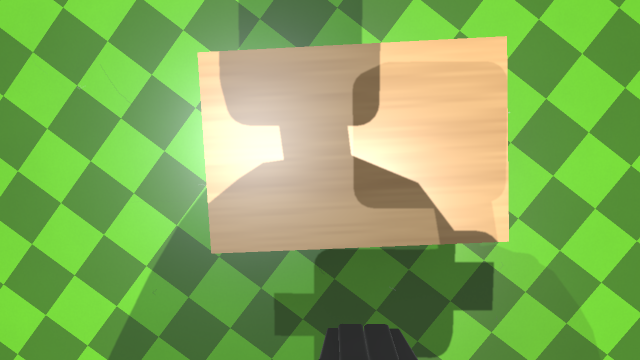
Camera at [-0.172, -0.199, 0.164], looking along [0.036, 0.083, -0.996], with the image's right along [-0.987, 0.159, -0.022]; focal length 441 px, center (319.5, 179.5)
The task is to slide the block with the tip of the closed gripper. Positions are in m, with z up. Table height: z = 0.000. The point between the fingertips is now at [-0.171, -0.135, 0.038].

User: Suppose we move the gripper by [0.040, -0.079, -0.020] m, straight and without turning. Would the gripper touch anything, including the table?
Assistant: Yes.
